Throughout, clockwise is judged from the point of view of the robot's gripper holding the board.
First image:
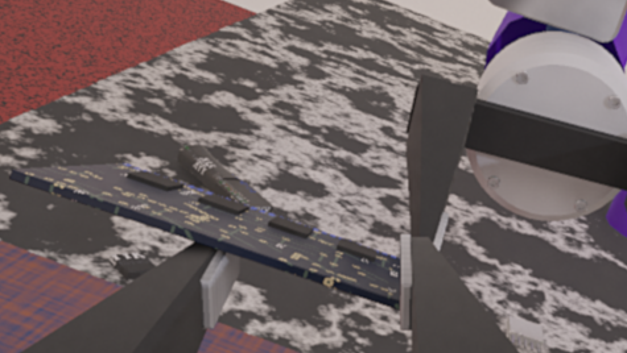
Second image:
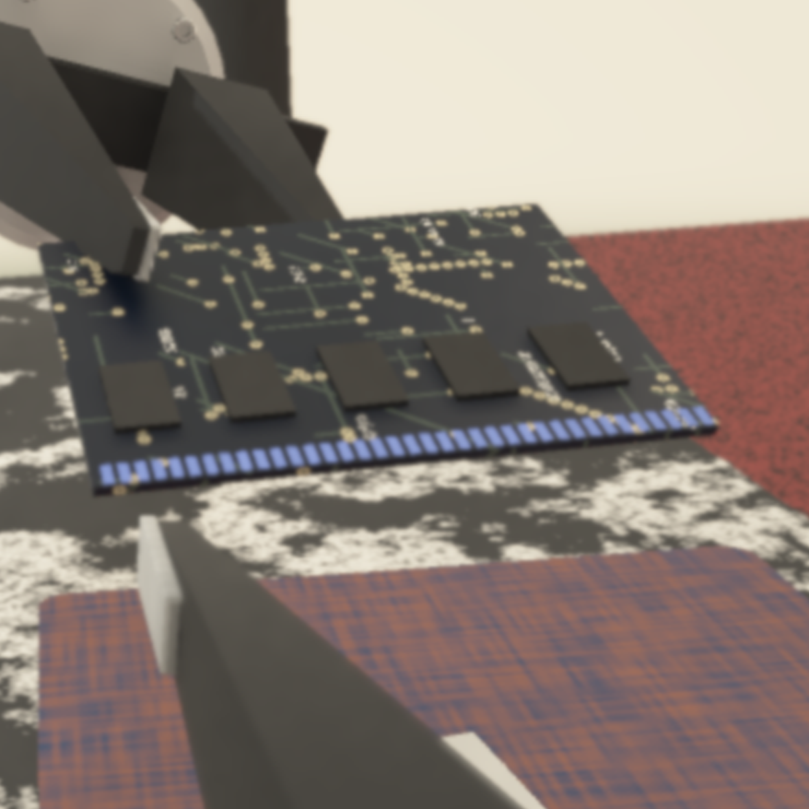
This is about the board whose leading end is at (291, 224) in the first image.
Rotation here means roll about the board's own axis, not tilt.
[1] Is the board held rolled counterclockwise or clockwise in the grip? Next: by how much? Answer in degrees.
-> 18.2° clockwise
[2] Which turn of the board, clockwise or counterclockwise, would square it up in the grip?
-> Counterclockwise
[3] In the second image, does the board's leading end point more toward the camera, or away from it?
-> Toward
